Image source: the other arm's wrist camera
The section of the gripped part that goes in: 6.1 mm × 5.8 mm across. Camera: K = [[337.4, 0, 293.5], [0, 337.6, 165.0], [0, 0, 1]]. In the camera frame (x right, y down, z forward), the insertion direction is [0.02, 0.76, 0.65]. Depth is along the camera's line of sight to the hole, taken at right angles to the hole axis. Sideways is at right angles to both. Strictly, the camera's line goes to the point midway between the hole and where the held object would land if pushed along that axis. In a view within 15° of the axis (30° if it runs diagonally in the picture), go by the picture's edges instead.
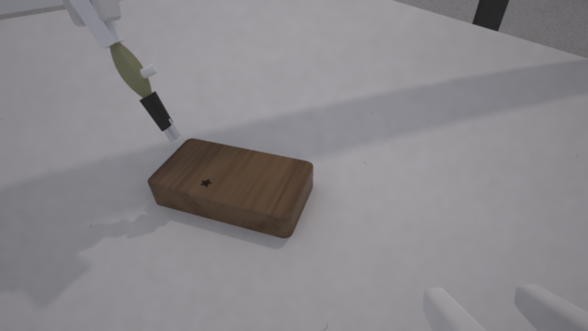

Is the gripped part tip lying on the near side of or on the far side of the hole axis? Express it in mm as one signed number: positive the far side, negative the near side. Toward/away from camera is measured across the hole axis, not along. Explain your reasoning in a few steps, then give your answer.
Lower end at (175, 138), hole at (206, 182)
Gap along the axis ≈ 26.6 mm
Pushed straight in, it lands at (187, 177)
Its miss has a component of 10.2 px to the far side
Scale that way ≈ 1.16 px/mm
Offset = 10.2 / 1.16 = 8.8 mm
Final answer: 8.8

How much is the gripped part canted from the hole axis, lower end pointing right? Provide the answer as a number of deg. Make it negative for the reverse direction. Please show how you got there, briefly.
Lower end at (175, 138)
50 mm back along its center line: (114, 44)
If it were straight, that would be at (145, 40)
The difference has a component of 33.7 px left
At about 2.47 px/mm, that's 33.7 / 2.47 = 13.6 mm
Its rear end leans asin(13.6 / 50) = 16° that way, so its lower end points right
Final answer: 16

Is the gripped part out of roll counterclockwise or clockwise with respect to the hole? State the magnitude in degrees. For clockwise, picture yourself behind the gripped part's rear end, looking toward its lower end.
Hard to tell from this view: probably between 4° counterclockwise and 36° counterclockwise. I'd look again from closer, or from another side.

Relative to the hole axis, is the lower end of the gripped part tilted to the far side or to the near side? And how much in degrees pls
near side, 22°

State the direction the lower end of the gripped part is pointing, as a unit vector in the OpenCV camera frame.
[0.41, 0.82, 0.40]

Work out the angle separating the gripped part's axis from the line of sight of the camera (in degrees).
80°

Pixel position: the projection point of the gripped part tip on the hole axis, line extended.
(195, 144)
